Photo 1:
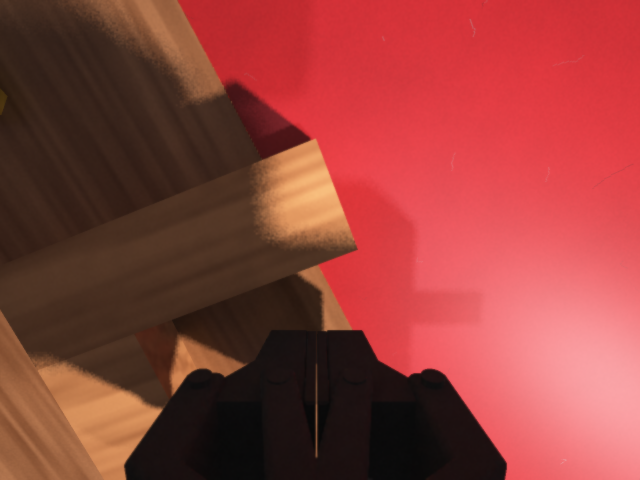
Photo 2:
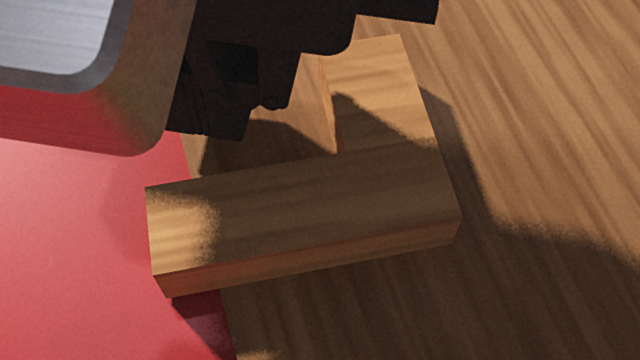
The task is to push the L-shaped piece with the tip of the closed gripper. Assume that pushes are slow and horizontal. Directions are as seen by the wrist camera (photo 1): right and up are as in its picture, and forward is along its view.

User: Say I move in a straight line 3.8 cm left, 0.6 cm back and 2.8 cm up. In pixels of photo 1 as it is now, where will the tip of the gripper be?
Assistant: (161, 265)

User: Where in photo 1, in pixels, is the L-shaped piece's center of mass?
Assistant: (167, 301)

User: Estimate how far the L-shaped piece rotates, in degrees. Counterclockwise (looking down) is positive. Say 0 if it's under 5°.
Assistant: 27

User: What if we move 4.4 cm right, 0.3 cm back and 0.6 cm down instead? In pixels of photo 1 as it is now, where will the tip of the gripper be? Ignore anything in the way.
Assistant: (487, 395)

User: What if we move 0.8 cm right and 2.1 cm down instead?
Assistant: (347, 446)
